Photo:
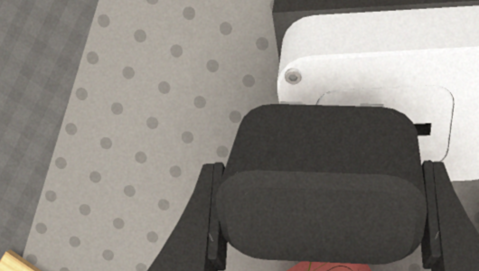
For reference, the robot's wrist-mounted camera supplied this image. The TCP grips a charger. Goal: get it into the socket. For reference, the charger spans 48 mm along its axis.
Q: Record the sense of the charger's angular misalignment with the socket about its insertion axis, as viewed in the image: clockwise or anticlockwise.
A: clockwise
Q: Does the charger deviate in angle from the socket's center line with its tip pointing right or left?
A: right
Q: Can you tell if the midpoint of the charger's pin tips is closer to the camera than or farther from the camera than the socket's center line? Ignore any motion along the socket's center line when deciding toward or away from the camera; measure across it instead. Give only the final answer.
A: closer
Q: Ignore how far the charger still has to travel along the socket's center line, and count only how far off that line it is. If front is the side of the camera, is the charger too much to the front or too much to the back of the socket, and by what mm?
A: Too much to the front, 19.5 mm.
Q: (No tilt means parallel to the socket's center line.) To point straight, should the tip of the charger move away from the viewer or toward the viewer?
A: toward
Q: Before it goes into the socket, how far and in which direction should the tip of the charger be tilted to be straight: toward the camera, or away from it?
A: 6.9° toward the camera
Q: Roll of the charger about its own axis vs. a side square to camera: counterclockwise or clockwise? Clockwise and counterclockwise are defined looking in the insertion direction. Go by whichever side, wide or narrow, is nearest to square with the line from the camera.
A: counterclockwise
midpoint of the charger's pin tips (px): (331, 108)
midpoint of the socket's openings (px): (383, 131)
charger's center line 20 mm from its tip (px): (327, 149)
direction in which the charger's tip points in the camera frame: [0.06, -0.63, 0.77]
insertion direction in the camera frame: [0.02, -0.72, 0.69]
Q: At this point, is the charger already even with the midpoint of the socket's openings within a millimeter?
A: no
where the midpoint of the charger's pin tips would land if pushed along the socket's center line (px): (331, 82)
